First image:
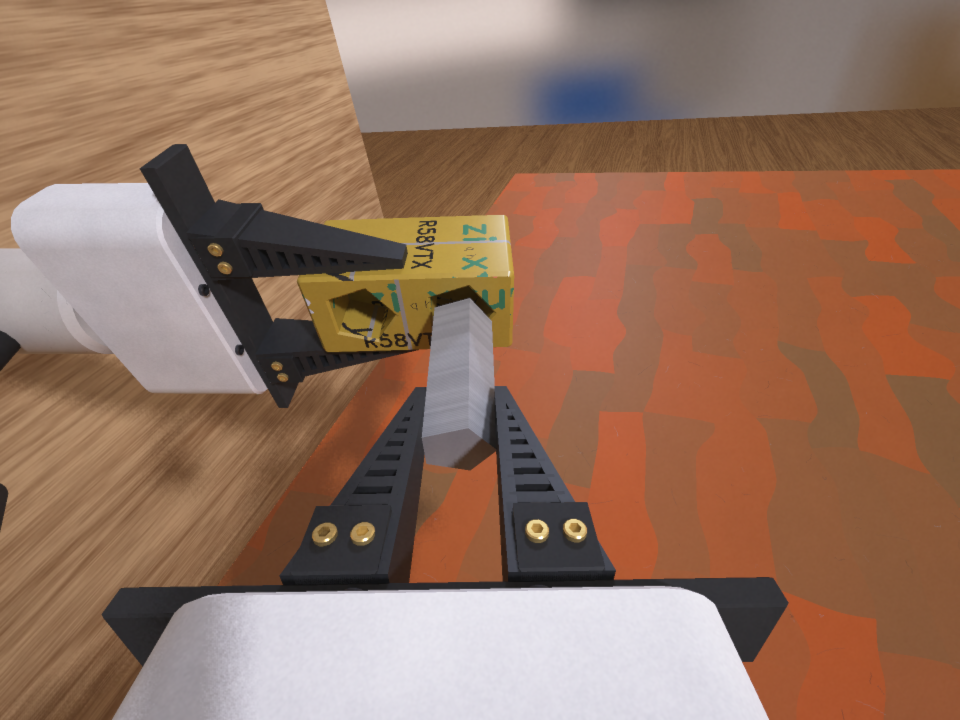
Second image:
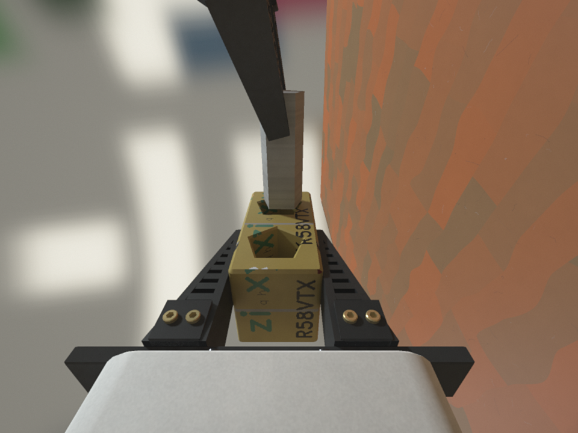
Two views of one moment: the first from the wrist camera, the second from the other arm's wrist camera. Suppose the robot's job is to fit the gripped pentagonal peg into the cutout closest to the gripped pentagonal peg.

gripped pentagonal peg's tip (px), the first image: (460,321)
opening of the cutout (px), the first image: (459,314)
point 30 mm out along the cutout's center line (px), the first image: (457,364)
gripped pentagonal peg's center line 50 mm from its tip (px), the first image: (458,415)
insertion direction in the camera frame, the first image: [-0.01, -0.72, 0.70]
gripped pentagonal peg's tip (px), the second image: (282,201)
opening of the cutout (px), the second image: (279,205)
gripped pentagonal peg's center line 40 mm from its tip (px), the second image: (281,138)
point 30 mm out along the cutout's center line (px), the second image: (278,159)
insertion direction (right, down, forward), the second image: [0.00, 0.88, 0.48]
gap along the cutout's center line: 2.3 mm
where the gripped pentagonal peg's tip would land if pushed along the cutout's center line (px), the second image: (282,204)
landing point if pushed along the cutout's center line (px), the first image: (461,318)
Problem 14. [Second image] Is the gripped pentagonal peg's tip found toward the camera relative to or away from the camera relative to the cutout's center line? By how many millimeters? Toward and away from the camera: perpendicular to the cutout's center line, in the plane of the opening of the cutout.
away, 0.4 mm
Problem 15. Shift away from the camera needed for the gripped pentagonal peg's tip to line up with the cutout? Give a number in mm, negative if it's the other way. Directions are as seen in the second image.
-0.4
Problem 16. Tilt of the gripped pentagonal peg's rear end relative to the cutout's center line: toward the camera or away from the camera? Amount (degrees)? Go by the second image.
0 deg
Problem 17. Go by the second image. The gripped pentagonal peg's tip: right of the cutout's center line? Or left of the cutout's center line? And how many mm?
right, 2.3 mm
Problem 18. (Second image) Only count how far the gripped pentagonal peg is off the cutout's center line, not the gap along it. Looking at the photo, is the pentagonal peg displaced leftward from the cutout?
No
